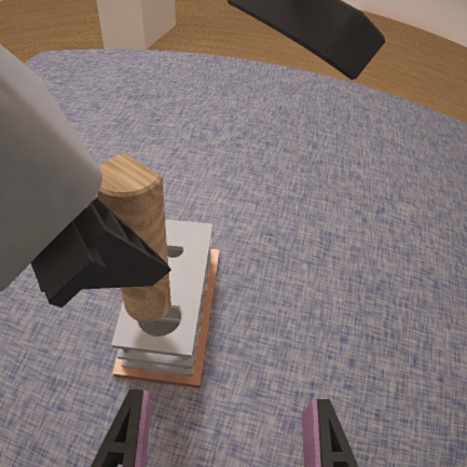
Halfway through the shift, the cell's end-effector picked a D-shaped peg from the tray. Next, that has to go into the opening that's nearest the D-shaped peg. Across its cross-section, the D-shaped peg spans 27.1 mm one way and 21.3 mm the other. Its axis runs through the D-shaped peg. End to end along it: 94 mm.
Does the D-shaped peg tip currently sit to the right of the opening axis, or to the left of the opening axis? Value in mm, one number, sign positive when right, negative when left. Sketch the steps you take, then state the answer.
Tip at (148, 303), opening at (159, 316)
Gap along the axis ≈ 20.7 mm
Pushed straight in, it lands at (152, 320)
Its miss has a component of 7.7 px left
Scale that way ≈ 1.62 px/mm
Offset = 7.7 / 1.62 = 4.8 mm
Final answer: -4.8
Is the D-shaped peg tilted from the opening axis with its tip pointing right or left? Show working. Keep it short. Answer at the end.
Tip at (148, 303)
50 mm back along its center line: (138, 245)
If it were straight, that would be at (136, 246)
The difference has a component of 3.0 px right
At about 2.16 px/mm, that's 3.0 / 2.16 = 1.4 mm
Its top leans asin(1.4 / 50) = 2° that way, so its tip points left
Final answer: Left
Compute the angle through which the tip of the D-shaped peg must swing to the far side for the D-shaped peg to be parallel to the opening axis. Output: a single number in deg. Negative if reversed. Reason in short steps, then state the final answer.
If it were straight, the D-shaped peg would be seen about 33° from end-on
It's seen about 33° from end-on
Its top leans 33 - 33 = 0°
Final answer: 0
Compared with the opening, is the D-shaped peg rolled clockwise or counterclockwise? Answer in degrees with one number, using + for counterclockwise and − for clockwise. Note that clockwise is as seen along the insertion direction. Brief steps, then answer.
Across its tip, its midline runs from (135, 312) to (160, 293)
Matched to the opening, that would run from (144, 317) to (151, 289)
So it's rolled about 37° clockwise
Final answer: -37
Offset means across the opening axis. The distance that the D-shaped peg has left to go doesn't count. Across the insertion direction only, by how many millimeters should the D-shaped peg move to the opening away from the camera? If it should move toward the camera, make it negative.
+2.3 mm
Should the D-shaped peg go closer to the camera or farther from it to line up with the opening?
Farther
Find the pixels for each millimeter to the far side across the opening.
1.4
